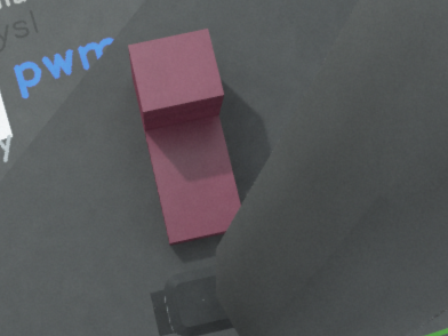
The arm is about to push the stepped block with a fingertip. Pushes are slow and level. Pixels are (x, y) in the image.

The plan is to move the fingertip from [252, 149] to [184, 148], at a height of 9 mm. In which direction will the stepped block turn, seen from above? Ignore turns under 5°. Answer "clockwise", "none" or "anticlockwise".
clockwise
